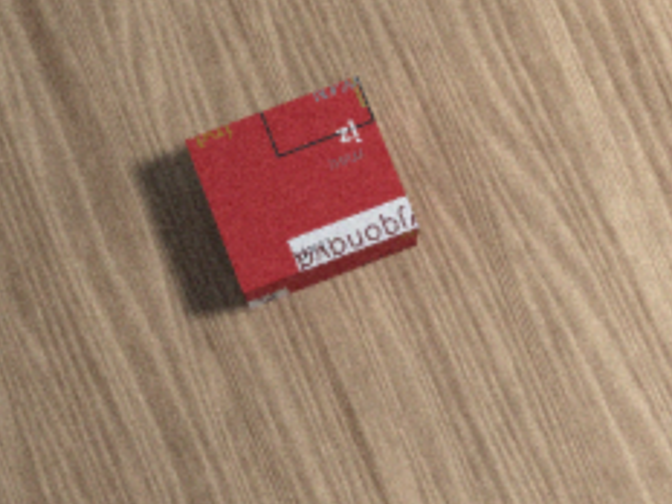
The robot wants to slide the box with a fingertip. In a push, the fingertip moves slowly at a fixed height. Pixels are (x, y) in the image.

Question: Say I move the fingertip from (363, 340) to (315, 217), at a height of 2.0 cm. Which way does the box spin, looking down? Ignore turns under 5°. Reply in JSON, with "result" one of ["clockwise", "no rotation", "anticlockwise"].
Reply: {"result": "no rotation"}
